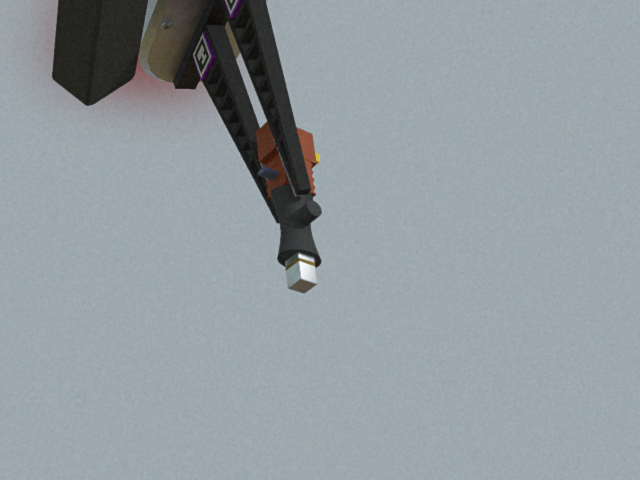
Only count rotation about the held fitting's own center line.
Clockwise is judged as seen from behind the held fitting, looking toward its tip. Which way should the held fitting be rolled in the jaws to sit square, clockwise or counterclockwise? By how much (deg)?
Clockwise, 15°
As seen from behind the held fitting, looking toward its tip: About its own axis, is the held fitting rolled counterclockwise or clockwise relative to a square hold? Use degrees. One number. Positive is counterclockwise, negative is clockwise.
+15
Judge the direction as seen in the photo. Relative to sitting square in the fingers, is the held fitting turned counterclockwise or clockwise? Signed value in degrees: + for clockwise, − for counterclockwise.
+15
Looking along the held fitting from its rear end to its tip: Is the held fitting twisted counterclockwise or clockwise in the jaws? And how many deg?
Counterclockwise, 15°
